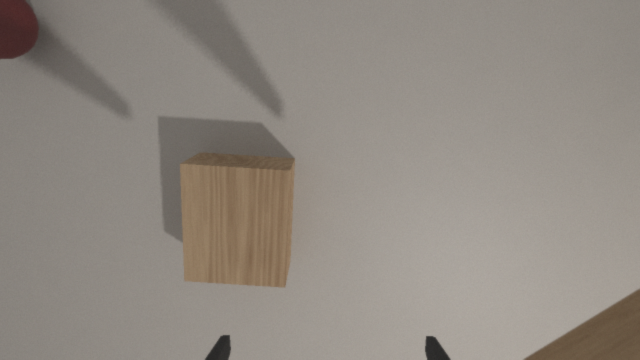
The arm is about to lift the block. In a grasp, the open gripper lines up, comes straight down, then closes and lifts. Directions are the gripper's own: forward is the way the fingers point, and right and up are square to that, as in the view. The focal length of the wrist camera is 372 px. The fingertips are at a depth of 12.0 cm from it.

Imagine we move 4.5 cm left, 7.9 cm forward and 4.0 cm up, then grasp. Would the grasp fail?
No.

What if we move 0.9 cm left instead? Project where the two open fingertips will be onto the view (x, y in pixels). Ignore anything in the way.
(203, 342) and (397, 343)

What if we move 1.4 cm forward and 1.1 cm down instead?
(241, 341) and (413, 342)

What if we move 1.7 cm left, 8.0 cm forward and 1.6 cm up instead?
(234, 211) and (355, 211)

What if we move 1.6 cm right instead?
(278, 342) and (474, 343)

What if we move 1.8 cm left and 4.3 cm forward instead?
(213, 275) and (357, 275)
